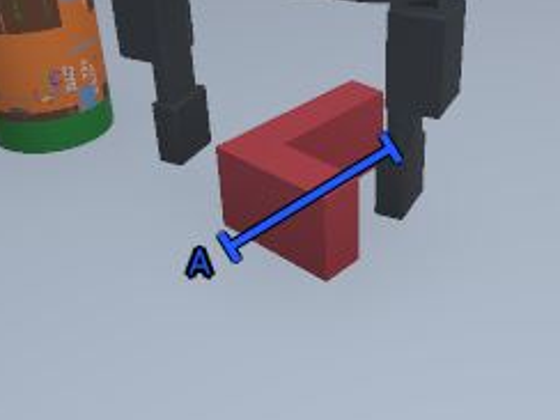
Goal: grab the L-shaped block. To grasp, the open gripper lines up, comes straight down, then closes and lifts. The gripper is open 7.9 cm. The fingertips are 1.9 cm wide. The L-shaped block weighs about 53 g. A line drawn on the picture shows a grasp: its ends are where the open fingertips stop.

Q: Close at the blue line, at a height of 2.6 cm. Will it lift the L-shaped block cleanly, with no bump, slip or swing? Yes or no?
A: Yes
